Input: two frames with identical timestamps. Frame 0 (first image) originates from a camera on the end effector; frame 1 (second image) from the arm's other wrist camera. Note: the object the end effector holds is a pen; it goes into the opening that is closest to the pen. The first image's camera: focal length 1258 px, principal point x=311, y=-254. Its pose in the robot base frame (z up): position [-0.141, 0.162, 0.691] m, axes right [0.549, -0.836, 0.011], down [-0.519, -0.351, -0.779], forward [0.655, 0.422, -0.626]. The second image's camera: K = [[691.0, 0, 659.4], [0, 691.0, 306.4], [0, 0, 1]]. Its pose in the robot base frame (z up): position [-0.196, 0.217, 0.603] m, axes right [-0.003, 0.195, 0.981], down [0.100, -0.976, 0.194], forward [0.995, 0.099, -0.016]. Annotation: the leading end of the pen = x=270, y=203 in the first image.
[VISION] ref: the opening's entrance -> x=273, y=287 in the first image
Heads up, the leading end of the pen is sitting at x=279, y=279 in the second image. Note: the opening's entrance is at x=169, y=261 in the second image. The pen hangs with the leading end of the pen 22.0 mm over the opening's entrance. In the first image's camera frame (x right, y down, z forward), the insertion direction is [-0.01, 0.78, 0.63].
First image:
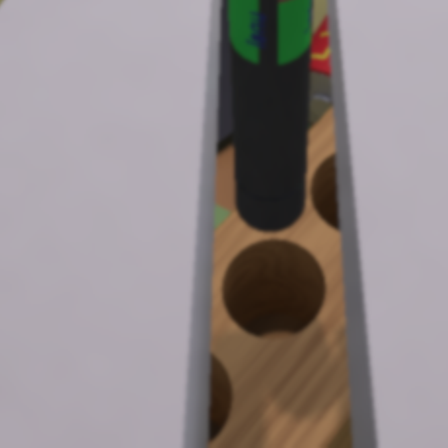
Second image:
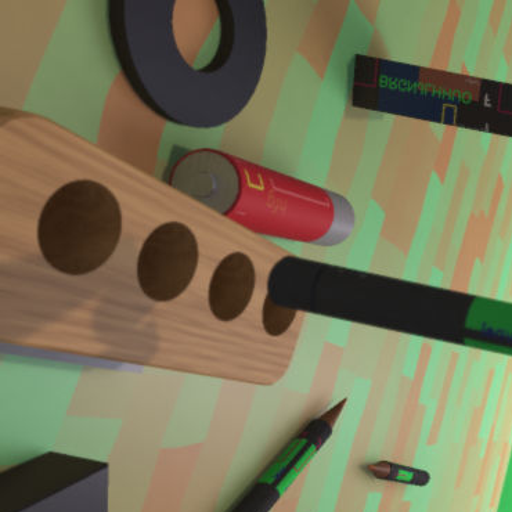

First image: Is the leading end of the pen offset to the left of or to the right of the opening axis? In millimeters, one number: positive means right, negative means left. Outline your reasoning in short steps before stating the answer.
Leading end at x=270, y=203, opening at x=273, y=287
Gap along the axis ≈ 22.0 mm
Pushed straight in, it lands at x=271, y=281
Its miss has a component of 1.8 px left
Scale that way ≈ 6.45 px/mm
Offset = 1.8 / 6.45 = 0.3 mm
Answer: -0.3
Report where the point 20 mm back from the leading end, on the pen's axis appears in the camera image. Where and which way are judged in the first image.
x=270, y=122
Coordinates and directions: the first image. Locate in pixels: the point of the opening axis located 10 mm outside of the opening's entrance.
x=273, y=253
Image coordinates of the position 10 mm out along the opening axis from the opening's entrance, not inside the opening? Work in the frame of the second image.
x=218, y=271
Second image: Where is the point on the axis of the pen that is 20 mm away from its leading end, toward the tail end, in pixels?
x=377, y=300
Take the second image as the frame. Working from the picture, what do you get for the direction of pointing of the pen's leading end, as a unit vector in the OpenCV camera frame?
[-0.98, -0.21, 0.02]
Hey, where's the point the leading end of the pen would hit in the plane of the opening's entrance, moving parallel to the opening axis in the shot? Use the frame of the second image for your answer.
x=172, y=258
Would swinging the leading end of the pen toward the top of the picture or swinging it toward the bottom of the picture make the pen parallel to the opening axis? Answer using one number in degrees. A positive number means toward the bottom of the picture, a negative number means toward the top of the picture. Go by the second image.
1
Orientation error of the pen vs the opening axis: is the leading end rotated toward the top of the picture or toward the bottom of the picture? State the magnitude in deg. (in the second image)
1° up
